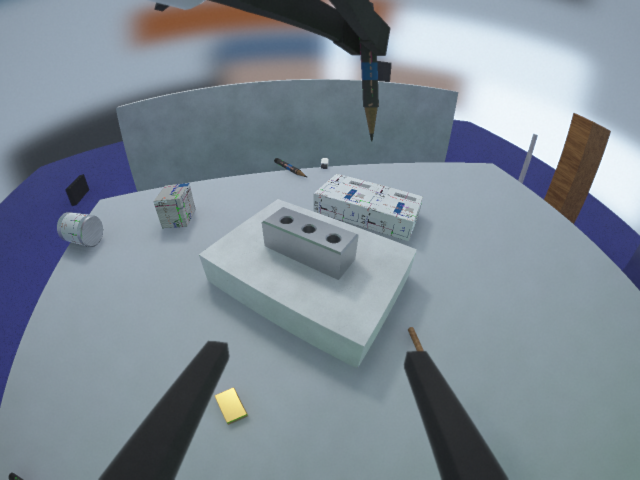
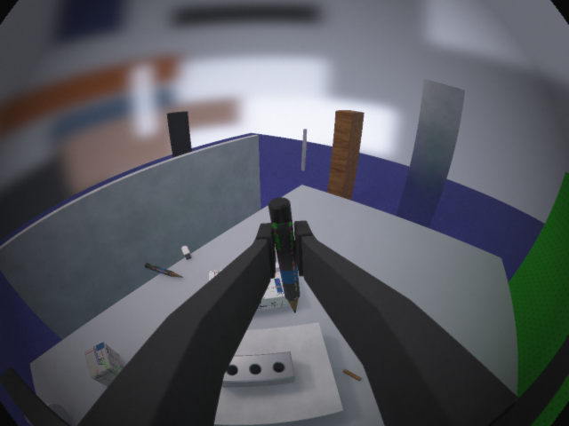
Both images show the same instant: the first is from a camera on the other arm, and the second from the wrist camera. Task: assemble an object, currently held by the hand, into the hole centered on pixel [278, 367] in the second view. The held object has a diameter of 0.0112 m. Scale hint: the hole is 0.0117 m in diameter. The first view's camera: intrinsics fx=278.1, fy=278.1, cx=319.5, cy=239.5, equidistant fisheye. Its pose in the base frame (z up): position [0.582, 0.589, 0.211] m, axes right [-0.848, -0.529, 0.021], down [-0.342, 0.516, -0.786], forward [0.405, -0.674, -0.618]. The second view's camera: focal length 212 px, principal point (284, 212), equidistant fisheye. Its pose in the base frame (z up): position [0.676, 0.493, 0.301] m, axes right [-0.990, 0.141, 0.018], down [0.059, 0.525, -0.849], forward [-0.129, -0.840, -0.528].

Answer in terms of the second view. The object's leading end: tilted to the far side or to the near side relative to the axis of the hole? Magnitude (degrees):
0°
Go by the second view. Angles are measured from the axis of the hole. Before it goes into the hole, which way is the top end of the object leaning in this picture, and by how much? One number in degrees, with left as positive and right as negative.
7°
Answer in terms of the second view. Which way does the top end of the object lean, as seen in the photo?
Left
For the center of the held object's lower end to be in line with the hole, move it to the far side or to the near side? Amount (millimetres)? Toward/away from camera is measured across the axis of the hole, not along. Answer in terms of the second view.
Near side, 23.3 mm
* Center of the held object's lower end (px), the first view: (371, 141)
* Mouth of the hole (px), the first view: (333, 238)
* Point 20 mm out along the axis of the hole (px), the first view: (334, 218)
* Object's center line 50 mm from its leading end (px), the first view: (369, 73)
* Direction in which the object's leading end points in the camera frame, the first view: [0.08, 0.83, 0.55]
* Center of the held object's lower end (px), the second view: (295, 312)
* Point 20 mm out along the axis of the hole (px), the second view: (278, 361)
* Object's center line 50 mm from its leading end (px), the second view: (289, 272)
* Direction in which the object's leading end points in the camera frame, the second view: [0.11, 0.84, 0.52]
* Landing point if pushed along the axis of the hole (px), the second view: (290, 348)
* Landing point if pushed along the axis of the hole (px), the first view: (360, 232)
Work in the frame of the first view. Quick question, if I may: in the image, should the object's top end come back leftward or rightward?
It should come back 6° rightward.
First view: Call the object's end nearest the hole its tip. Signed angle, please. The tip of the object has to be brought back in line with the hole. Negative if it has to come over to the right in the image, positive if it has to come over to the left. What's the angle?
6°
